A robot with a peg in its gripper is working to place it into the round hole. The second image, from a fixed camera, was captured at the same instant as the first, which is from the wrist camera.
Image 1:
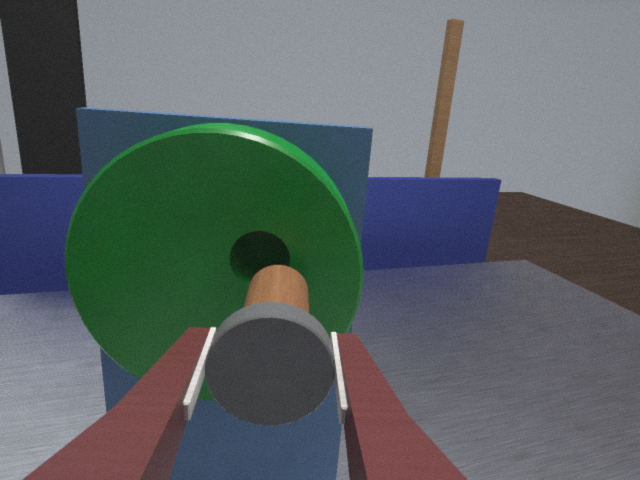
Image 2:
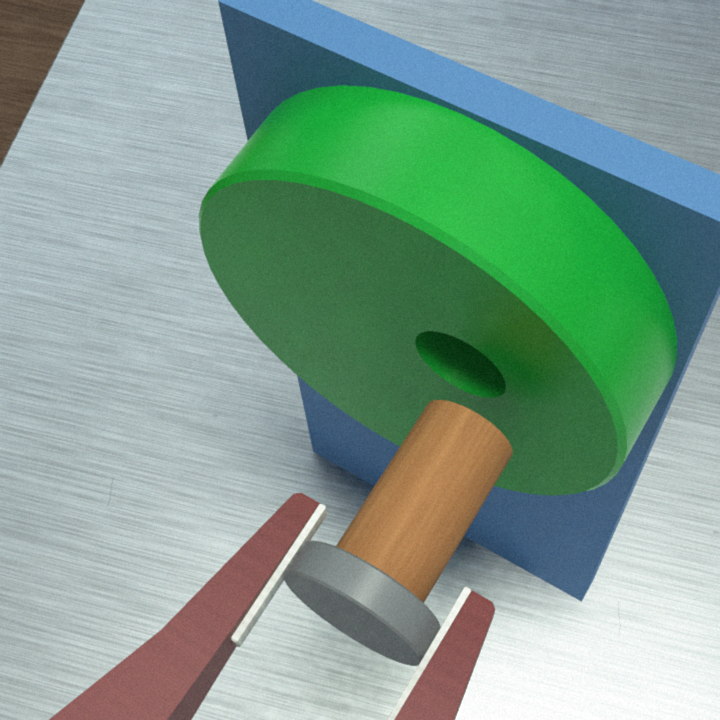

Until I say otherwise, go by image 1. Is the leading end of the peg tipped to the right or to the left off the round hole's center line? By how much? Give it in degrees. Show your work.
Leading end at (278, 292)
30 mm back along its center line: (273, 336)
If it were straight, that would be at (273, 336)
The difference has a component of 0.0 px to the right
At about 3.41 px/mm, that's 0.0 / 3.41 = 0.0 mm
Its tail end leans asin(0.0 / 30) = 0° that way
Final answer: 0°
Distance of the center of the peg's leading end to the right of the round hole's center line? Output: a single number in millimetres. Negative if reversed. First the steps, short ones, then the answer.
Leading end at (278, 292), round hole at (259, 259)
Gap along the axis ≈ 8.9 mm
Pushed straight in, it lands at (279, 282)
Its miss has a component of 22.8 px to the right
Scale that way ≈ 2.7 px/mm
Offset = 22.8 / 2.7 = 8.4 mm
Final answer: 8.4
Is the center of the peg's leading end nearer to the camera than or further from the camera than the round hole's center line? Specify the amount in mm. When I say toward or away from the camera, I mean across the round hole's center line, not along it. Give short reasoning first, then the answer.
Image 1: leading end at (278, 292), round hole at (259, 259)
Image 2: leading end at (468, 430), round hole at (460, 365)
Let g be the gap along the axis, d the offset away from image 1's camera, and s the offset to the right in image 1
s ≈ 8.4 mm
In image 1 it looks 10.0 mm out along the axis: 0.37 g + 0.93 d - 0.06 s = 10.0
In image 2 it looks 11.0 mm out along the axis: 0.91 g + 0.41 d - 0.05 s = 11.0
Solving: g = 9.1 mm, d = 7.7 mm
Final answer: 7.7 mm further
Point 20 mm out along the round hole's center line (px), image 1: (254, 281)
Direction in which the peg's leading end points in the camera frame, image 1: [-0.04, -0.32, 0.95]
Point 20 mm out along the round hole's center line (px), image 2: (412, 438)
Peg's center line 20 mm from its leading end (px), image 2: (422, 505)
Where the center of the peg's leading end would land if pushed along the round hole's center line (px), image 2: (488, 398)
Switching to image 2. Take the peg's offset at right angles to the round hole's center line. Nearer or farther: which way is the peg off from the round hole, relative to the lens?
Farther
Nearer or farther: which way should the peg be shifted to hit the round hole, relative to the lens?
Nearer
